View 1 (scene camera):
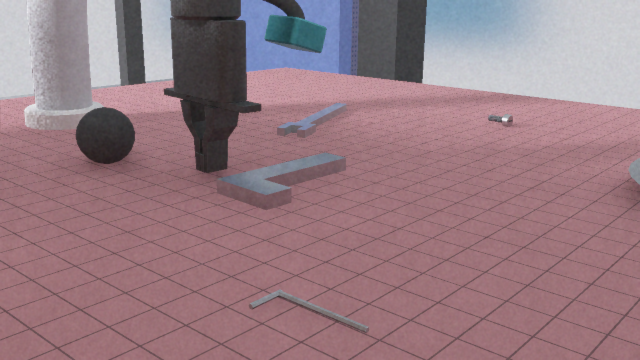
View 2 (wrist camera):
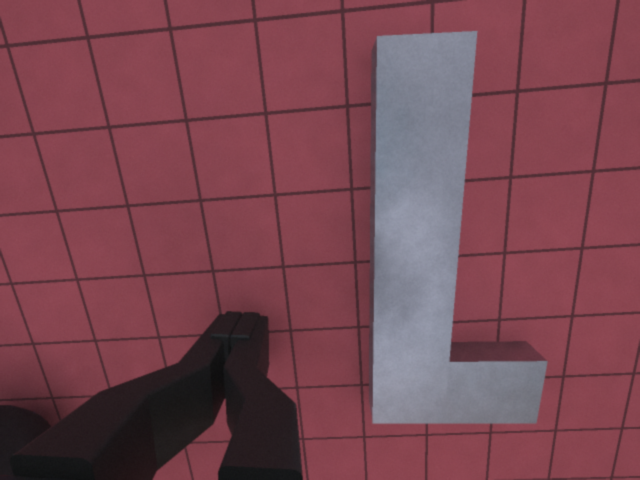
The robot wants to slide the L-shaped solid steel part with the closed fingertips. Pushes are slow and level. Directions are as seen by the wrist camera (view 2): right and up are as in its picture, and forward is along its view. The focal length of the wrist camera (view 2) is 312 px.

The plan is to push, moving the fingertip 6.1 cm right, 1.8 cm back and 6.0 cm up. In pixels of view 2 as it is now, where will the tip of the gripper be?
(422, 169)

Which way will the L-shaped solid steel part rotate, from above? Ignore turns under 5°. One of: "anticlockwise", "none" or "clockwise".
clockwise

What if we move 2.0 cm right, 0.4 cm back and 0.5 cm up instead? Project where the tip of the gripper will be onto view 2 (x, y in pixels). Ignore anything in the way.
(297, 330)
